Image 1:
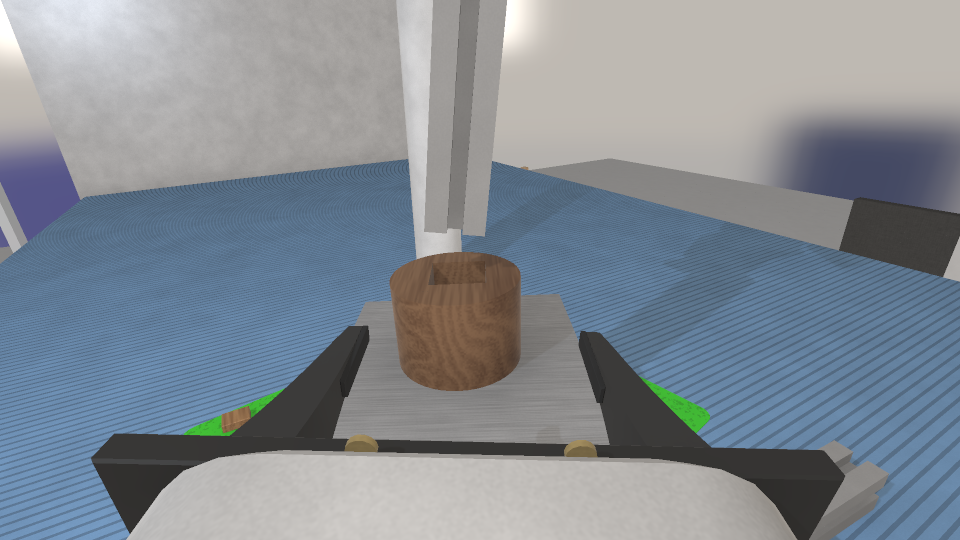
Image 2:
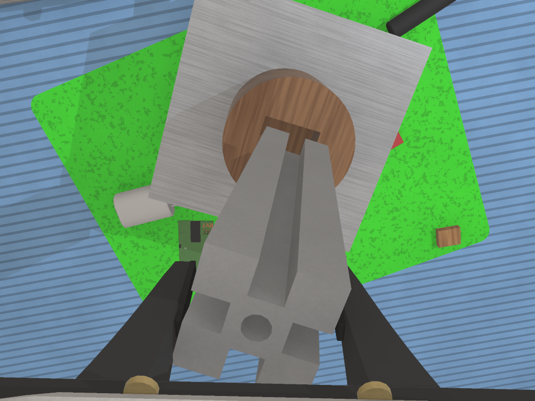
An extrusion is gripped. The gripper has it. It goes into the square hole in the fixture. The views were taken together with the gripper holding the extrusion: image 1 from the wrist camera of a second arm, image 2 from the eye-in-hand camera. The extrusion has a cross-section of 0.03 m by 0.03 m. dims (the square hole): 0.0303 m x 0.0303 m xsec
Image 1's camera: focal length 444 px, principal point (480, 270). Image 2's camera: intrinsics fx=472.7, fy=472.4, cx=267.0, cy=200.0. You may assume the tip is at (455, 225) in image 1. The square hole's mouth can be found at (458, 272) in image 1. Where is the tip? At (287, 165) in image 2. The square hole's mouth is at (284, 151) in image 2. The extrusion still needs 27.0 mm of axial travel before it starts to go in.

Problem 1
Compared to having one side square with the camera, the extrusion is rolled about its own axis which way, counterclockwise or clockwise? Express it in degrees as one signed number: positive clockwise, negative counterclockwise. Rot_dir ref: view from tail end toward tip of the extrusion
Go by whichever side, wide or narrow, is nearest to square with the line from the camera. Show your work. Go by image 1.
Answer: Across its tip, its midline runs from (426, 222) to (483, 227)
Square to the camera, that would run from (426, 222) to (483, 227)
So it's rolled about 0°
Answer: 0
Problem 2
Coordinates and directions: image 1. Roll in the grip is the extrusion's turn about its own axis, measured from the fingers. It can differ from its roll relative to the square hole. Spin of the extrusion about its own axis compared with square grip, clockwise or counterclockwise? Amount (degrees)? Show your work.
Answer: Across its tip, its midline runs from (426, 222) to (483, 227)
Square in the fingers, that would run from (427, 225) to (482, 224)
So it's rolled about 15° clockwise
Answer: Clockwise, 15°
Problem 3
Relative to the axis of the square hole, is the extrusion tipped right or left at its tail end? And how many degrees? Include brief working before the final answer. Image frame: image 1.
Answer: Tip at (455, 225)
50 mm back along its center line: (462, 125)
If it were straight, that would be at (449, 125)
The difference has a component of 12.7 px right
At about 2.08 px/mm, that's 12.7 / 2.08 = 6.1 mm
Its tail end leans asin(6.1 / 50) = 7° that way, so its tip points left
Answer: Right, 7°
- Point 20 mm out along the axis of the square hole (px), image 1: (456, 237)
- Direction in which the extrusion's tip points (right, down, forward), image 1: [-0.09, 0.92, 0.39]
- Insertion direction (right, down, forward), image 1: [0.04, 0.92, 0.39]
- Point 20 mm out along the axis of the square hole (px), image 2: (286, 161)
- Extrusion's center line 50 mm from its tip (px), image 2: (281, 198)
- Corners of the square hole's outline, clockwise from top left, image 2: (265, 115), (320, 132), (302, 184), (248, 169)
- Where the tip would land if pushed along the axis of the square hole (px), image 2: (284, 151)
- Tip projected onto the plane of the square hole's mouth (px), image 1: (458, 272)
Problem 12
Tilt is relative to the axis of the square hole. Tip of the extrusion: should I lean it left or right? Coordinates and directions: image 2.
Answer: Left.
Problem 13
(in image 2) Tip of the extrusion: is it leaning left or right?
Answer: Right.
